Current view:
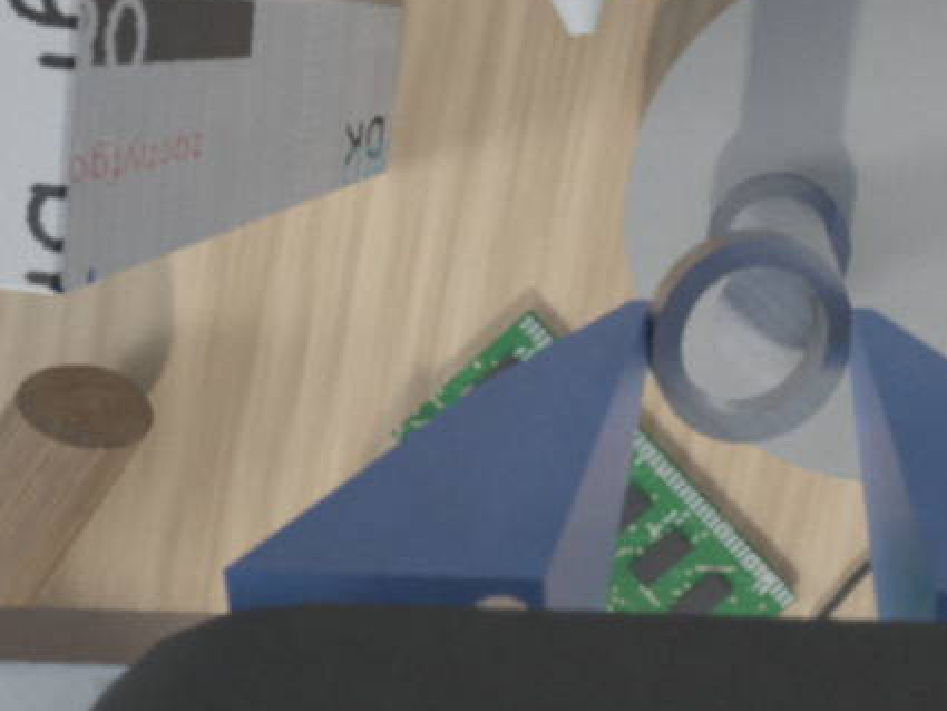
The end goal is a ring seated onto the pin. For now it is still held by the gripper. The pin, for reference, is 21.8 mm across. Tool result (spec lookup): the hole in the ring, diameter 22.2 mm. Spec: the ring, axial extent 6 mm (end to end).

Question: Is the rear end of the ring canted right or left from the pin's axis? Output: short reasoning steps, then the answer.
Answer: Leading end at (744, 327)
10 mm back along its center line: (765, 350)
If it were straight, that would be at (742, 350)
The difference has a component of 22.6 px right
At about 7.1 px/mm, that's 22.6 / 7.1 = 3.2 mm
Its rear end leans asin(3.2 / 10) = 19° that way, so its leading end points left
Answer: right
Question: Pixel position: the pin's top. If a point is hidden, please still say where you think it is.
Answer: (782, 321)
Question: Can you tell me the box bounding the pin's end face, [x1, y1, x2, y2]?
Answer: [714, 253, 851, 387]
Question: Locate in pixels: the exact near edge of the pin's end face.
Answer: (782, 253)
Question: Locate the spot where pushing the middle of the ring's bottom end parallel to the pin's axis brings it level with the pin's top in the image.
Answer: (745, 315)
